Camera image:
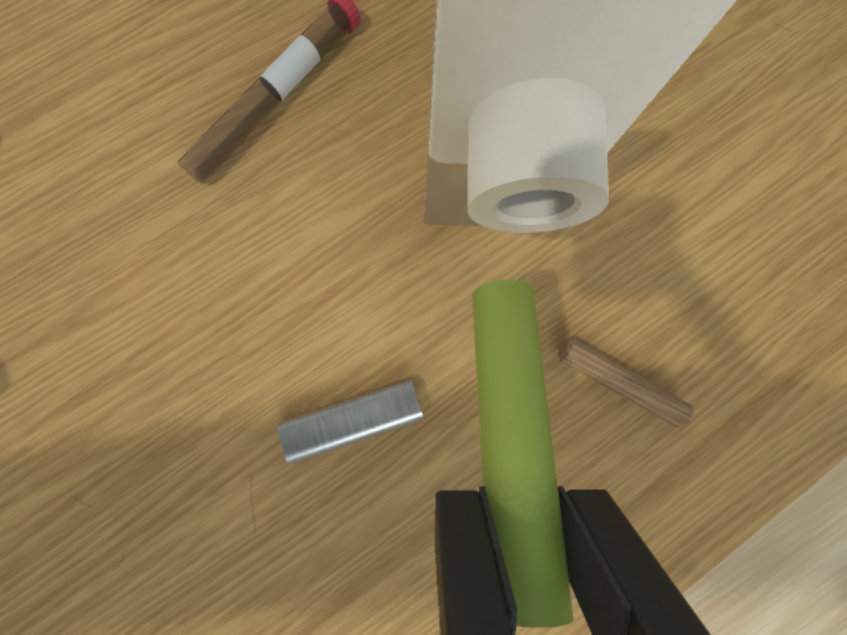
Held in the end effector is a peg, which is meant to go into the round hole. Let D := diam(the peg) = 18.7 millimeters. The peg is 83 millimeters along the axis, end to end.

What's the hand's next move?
Tilt the peg's rear end 5° left and 14° to the far side, pivoting on its tip. Shift the peg 9.3 mm right and 22.0 mm to the near side. Then guide it straight in.
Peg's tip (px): [502, 293]
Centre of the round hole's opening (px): [535, 209]
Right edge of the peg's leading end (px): [533, 290]
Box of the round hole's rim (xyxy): [497, 192, 575, 223]
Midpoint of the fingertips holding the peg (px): [519, 515]
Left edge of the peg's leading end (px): [472, 296]
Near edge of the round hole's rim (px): [537, 192]
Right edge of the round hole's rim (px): [575, 206]
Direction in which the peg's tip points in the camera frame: [-0.01, -0.92, 0.39]
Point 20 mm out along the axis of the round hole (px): [536, 284]

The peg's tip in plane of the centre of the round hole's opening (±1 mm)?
No
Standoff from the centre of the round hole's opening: 17.7 mm
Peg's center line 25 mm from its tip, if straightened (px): [502, 375]
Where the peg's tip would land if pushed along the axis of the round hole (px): [502, 238]
